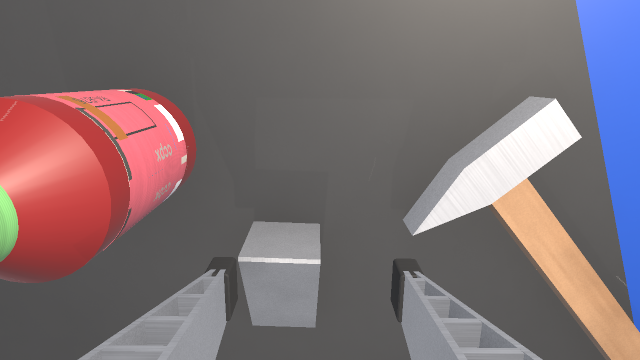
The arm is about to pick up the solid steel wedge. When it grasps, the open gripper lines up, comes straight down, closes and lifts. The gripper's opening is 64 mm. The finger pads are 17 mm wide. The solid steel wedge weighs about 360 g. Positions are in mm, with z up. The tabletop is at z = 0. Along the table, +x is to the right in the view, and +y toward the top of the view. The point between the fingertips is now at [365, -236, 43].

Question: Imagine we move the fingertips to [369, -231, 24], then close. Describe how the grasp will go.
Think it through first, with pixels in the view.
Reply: Open fingertips: [253, 249] and [393, 250]
Their height above the table: 24 mm
Way in: a finger hits the solid steel wedge at [238, 256].
Answer: A finger hits the solid steel wedge on the way in.

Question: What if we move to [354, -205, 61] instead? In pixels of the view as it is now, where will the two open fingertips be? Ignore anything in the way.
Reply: [191, 226] and [374, 227]

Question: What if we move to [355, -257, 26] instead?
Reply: [224, 303] and [361, 304]

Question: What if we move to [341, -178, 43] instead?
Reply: [165, 140] and [334, 142]

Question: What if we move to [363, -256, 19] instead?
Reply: [245, 293] and [377, 294]
